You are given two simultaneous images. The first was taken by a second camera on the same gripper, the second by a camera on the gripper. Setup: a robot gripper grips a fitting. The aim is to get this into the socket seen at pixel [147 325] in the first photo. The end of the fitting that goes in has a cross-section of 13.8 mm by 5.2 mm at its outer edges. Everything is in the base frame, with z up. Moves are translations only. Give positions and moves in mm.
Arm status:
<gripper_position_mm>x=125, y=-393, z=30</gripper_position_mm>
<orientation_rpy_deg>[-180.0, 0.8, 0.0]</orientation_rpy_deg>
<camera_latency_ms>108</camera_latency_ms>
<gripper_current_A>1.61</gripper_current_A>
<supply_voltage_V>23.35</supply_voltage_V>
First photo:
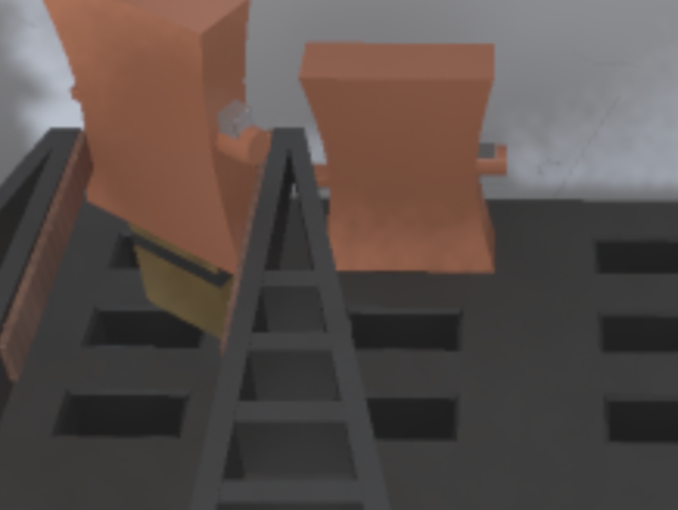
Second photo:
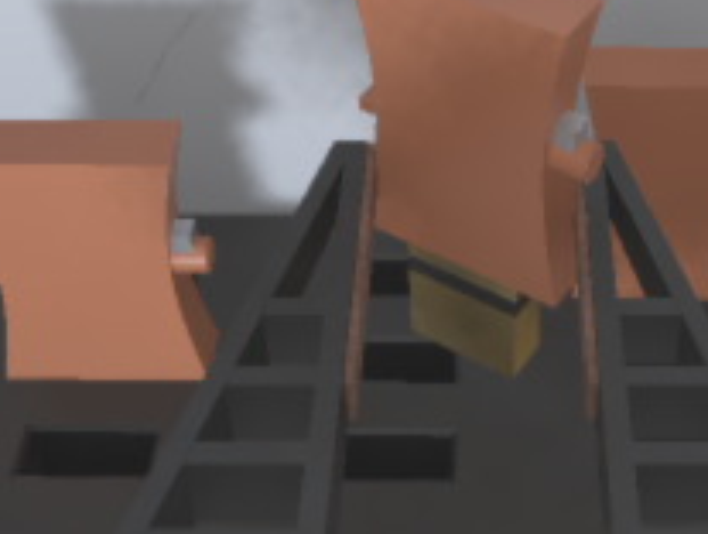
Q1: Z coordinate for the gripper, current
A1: 30 mm
